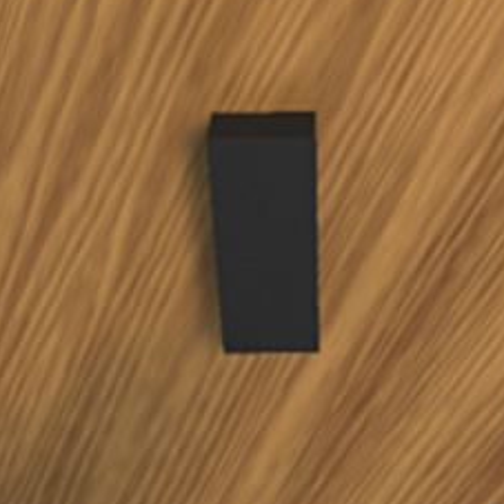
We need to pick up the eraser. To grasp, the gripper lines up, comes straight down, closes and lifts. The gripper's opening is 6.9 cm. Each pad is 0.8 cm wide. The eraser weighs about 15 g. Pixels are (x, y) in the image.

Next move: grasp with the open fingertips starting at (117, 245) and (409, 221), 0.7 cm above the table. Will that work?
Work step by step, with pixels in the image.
Way in: clear.
The fingers overlap it by 0.6 cm from their tips.
Width at the pads: 2.3 cm
Once gripped, the pads press on it head-on.
Weight: about 15 g
Center of mass: (267, 237), 0.2 cm horizontally from the middle of where it's gripped
The pads can hold that.
Answer: Yes.
